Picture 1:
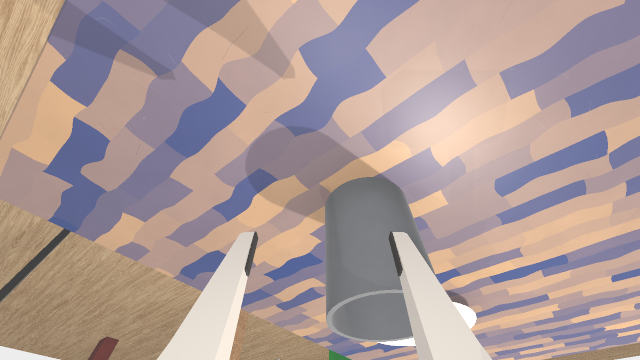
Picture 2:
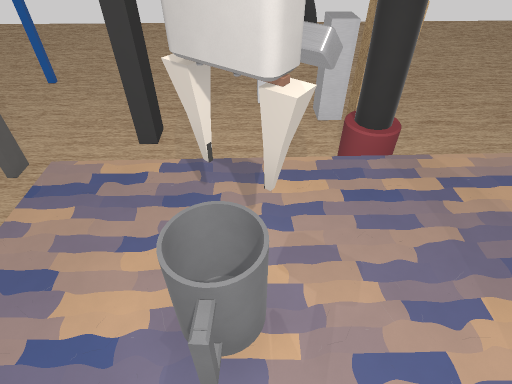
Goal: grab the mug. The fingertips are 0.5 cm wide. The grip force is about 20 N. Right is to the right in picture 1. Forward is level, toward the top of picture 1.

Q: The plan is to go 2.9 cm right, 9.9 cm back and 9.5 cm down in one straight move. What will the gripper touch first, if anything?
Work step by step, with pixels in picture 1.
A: Path of the gripper's tip: (323, 234) to (349, 223)
Height above the table: 9.2 cm to -0.3 cm
After 4.5 cm, a finger hits the mug at (404, 290).
Answer: The mug
